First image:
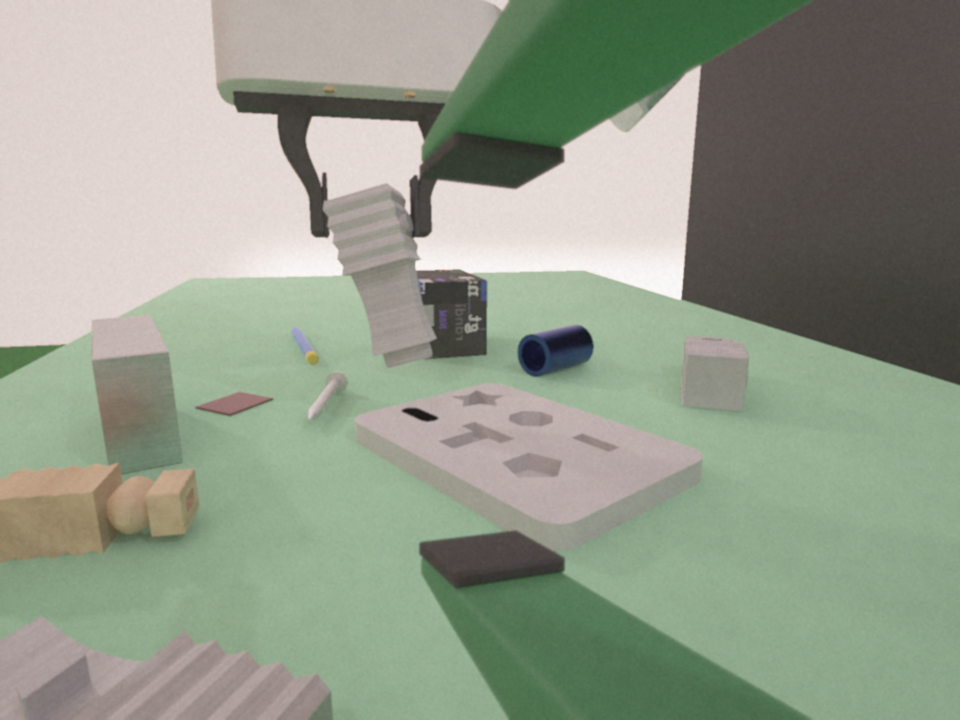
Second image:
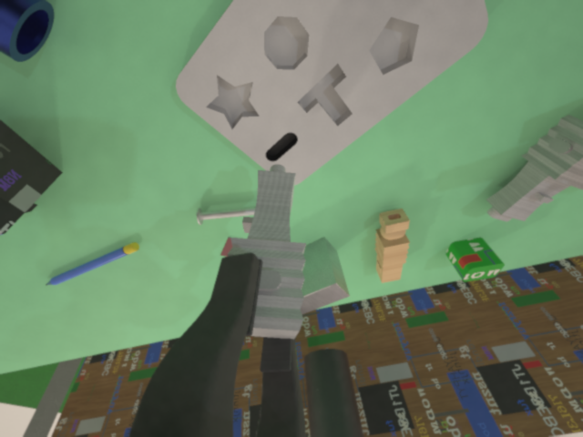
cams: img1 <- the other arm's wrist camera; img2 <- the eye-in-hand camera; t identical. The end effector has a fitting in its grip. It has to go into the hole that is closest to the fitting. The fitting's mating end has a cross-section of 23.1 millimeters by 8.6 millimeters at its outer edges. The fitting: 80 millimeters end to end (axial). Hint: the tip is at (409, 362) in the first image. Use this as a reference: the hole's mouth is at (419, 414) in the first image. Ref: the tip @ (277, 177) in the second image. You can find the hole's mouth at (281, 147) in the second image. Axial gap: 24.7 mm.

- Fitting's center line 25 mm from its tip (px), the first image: (395, 311)
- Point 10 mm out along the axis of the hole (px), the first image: (419, 394)
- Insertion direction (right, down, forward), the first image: [0.00, 0.97, 0.25]
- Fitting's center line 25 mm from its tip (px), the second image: (273, 216)
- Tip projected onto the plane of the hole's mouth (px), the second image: (275, 154)
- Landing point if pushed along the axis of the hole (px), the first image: (411, 411)
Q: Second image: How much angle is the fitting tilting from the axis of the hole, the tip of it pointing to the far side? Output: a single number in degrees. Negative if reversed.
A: -15
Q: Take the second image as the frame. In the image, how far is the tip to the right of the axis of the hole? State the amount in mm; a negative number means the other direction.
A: -4
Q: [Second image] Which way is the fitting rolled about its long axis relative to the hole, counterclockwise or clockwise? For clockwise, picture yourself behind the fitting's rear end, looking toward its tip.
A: Counterclockwise
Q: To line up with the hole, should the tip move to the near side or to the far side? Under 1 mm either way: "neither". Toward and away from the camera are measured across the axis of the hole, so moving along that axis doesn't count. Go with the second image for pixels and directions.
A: Near side
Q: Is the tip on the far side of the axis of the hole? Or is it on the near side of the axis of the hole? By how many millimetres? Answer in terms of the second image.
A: 4 mm to the far side
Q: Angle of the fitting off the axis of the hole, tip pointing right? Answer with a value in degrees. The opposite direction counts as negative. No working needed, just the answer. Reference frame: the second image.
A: 10
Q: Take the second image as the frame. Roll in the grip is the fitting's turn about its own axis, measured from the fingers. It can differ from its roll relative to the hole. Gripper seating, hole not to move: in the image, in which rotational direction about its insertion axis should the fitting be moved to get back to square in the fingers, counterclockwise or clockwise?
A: Counterclockwise
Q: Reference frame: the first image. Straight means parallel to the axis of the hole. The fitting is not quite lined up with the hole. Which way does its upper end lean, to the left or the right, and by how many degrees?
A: To the left, 14°
